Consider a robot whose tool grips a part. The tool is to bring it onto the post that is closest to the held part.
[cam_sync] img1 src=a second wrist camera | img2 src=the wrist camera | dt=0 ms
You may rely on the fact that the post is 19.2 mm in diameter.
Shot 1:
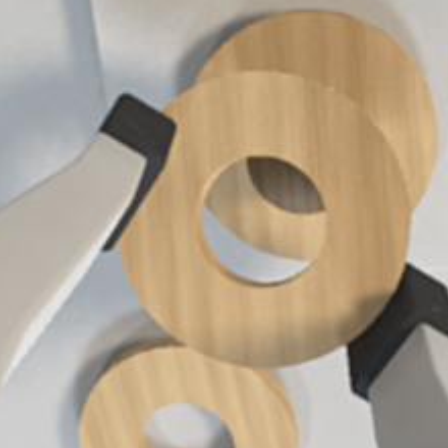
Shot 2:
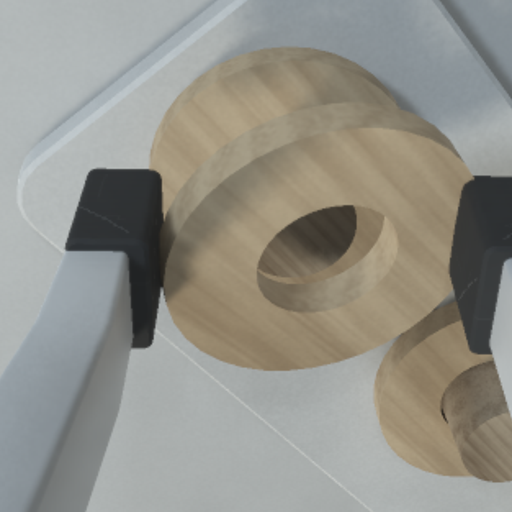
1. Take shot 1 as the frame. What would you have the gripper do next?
Swing the part's tail end 5 degrees right and 10 degrees away from the camera, pivoting on its leading end. Shift the part 3 mm right and 7 mm toward the camera. Then push it straight on.
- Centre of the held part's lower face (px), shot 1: [265, 218]
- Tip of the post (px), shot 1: [303, 160]
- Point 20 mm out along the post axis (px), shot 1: [291, 194]
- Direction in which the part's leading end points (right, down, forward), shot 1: [0.13, -0.11, 0.99]
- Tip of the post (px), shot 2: [297, 228]
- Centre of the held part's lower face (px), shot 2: [316, 233]
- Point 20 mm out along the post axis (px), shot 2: [318, 310]
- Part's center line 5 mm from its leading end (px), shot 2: [326, 257]
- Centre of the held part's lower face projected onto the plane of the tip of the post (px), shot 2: [302, 185]
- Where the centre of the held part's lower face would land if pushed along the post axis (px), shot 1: [274, 195]

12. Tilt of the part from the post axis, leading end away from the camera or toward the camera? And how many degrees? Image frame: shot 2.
11 degrees toward
